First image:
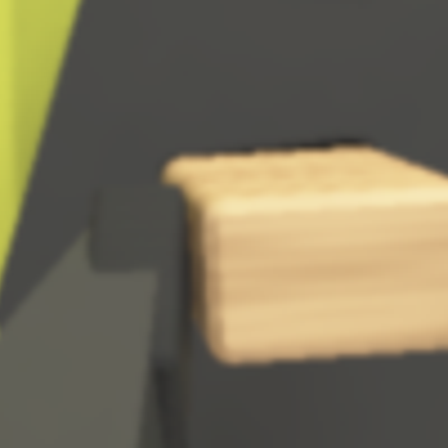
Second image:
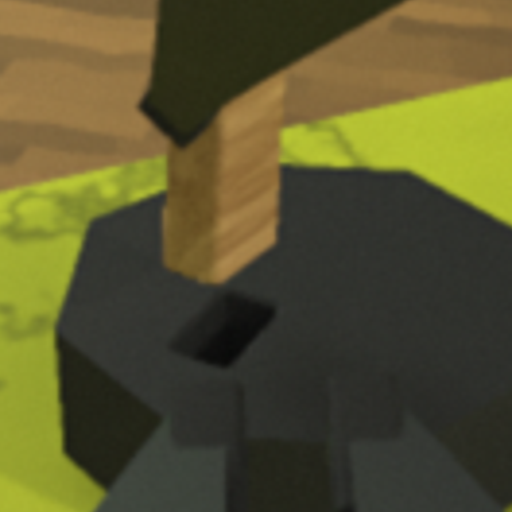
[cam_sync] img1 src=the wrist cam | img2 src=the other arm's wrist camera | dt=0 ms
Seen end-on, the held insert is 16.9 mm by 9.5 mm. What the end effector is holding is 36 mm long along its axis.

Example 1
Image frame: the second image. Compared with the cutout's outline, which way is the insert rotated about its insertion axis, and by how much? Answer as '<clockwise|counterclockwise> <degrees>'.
clockwise 4
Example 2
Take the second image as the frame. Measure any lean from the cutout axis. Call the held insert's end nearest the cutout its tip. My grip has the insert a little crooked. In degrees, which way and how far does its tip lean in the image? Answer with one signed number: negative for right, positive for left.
2°
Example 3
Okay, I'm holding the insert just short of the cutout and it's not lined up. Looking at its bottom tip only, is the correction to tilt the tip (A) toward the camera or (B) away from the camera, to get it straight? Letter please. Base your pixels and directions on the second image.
B
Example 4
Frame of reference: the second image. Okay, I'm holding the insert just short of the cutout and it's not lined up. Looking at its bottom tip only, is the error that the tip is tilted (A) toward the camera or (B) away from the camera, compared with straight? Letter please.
A
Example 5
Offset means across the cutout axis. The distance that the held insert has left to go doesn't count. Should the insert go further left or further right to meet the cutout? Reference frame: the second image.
right
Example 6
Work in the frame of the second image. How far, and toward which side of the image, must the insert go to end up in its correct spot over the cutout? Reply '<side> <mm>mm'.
right 0.8mm
